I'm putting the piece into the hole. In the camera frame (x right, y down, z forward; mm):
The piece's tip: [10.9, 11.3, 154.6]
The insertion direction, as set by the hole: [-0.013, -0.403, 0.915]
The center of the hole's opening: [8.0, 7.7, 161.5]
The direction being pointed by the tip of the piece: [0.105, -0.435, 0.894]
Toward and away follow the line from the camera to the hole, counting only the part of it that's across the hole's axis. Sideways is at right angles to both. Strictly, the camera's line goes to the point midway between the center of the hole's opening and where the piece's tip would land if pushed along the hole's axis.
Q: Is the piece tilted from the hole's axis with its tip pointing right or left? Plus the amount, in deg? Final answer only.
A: 7° right

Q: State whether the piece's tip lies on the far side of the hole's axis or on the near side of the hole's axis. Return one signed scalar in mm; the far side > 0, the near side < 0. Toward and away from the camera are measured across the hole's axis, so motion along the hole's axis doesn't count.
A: 1

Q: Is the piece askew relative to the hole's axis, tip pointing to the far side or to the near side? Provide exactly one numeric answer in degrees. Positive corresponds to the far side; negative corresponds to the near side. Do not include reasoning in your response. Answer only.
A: -1

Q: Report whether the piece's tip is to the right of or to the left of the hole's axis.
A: Right
